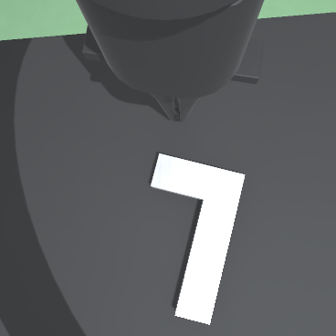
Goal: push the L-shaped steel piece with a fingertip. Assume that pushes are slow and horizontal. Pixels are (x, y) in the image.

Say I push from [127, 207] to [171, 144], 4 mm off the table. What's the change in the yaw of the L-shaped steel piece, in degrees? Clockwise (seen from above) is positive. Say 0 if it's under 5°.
10
